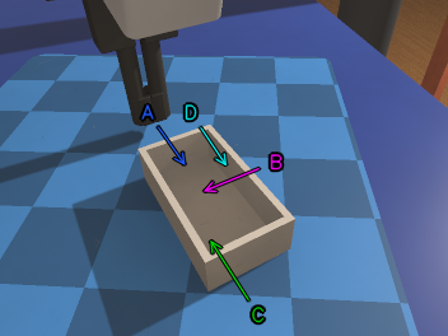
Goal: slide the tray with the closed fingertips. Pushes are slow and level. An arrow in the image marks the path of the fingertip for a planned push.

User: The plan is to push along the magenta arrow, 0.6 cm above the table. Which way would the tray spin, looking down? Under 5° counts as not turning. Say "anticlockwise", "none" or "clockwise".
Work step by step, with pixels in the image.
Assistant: The push goes from (259, 168) to (205, 190).
In the image, it goes mostly left.
The center of mass is at (209, 199). Projected to the push's height, it's at (210, 204).
The push's line passes above the center of mass.
Pushing left, above the center of mass, turns it counterclockwise.
Answer: anticlockwise
